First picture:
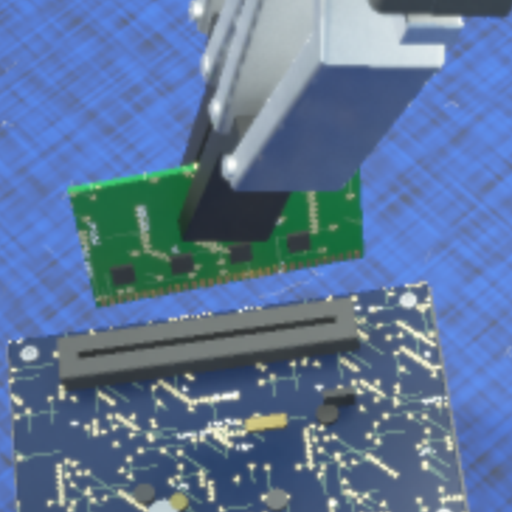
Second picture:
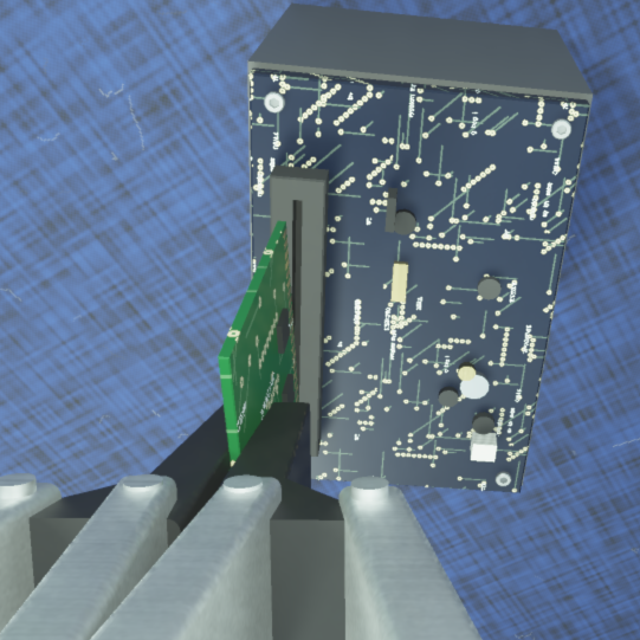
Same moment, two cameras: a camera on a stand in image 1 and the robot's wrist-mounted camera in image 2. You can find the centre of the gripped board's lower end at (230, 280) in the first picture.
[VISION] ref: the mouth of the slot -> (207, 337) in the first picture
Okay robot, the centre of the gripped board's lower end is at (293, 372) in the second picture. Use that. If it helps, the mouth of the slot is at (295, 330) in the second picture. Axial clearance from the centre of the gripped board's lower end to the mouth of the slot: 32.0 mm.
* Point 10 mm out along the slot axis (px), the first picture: (202, 317)
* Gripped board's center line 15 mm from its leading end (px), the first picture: (226, 247)
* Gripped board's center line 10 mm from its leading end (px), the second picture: (285, 399)
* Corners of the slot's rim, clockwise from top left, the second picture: (292, 202), (302, 203), (298, 438), (290, 438)
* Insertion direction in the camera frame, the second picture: [-0.01, -0.51, 0.86]
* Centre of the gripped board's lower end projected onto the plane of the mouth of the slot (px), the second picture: (312, 298)
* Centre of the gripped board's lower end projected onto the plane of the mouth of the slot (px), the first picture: (243, 344)

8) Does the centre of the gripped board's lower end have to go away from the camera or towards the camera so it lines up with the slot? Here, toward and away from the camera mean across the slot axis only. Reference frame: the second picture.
Away

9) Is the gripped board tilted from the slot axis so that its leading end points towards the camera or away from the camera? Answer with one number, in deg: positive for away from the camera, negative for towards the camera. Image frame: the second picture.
1

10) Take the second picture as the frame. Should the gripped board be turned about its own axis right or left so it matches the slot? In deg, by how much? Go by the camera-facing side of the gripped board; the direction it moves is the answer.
Right, 4°

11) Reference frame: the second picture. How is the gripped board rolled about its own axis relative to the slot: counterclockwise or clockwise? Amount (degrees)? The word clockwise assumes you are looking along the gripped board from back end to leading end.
Counterclockwise, 4°

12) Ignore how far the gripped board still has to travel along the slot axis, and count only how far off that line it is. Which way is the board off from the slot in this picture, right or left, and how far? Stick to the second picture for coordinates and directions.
Right, 1.8 mm

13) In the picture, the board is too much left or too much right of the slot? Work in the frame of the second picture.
Too much right

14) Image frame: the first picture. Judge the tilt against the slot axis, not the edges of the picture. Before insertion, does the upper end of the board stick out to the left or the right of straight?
right
